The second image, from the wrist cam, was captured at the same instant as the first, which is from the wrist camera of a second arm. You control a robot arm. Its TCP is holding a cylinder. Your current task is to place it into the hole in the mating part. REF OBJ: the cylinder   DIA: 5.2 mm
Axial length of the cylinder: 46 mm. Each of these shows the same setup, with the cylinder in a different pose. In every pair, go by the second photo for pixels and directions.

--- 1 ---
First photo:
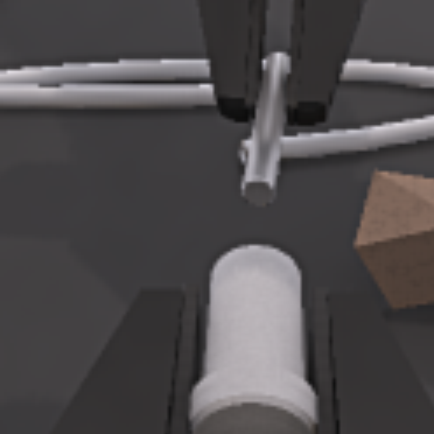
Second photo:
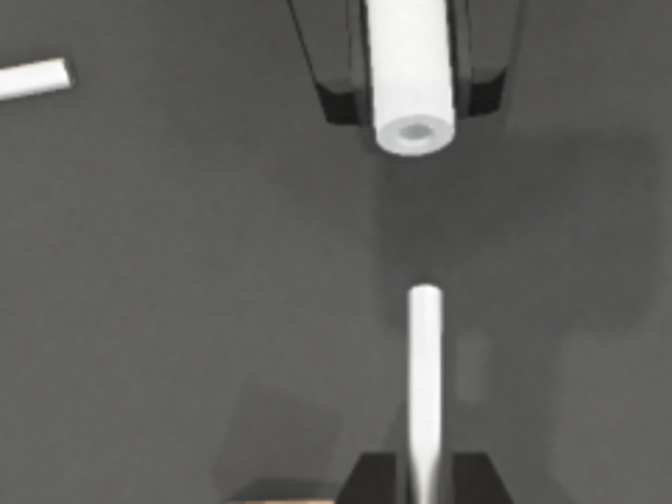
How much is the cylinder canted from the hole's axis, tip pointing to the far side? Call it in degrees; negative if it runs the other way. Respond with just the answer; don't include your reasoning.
-2
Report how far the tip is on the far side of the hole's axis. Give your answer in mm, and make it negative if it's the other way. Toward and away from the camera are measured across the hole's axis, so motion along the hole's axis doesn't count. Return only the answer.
1.4
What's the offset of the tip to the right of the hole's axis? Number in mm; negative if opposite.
-0.1

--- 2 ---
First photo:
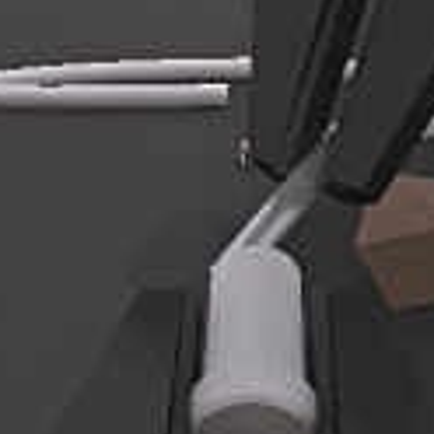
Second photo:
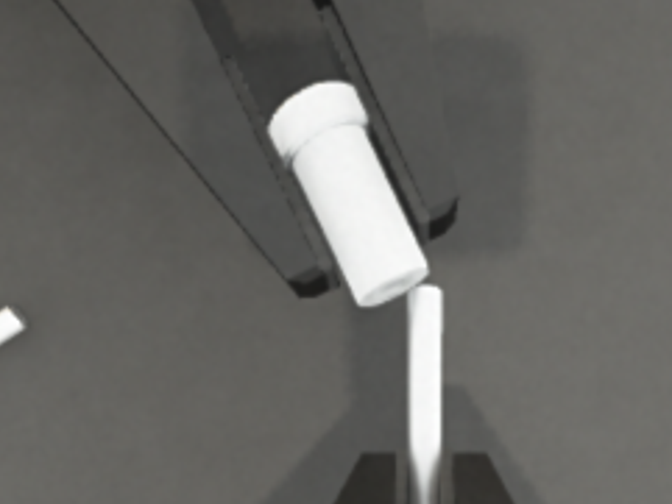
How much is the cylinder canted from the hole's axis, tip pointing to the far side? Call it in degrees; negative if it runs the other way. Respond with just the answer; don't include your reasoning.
4
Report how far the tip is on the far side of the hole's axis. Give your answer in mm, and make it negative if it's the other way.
2.3
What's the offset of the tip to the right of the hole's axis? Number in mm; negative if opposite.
4.3

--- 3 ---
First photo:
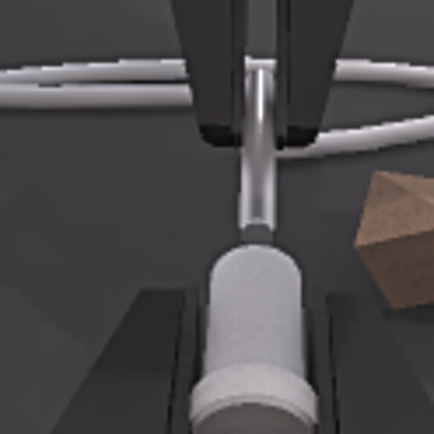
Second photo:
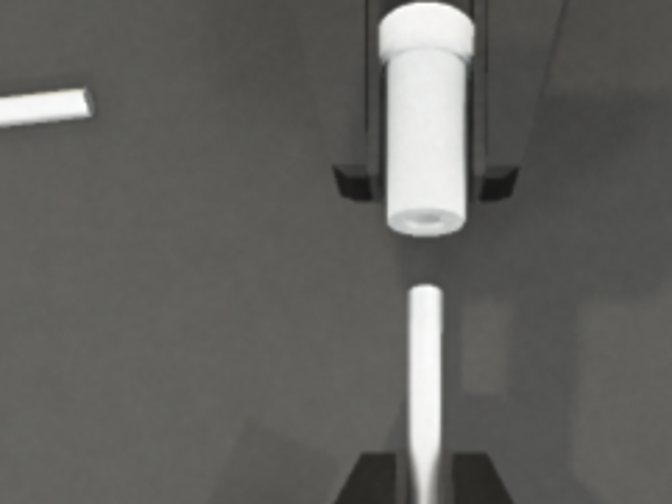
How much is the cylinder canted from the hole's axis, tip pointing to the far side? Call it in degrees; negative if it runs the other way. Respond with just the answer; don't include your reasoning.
0
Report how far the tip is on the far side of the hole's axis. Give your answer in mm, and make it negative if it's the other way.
0.0
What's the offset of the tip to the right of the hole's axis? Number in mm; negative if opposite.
0.0
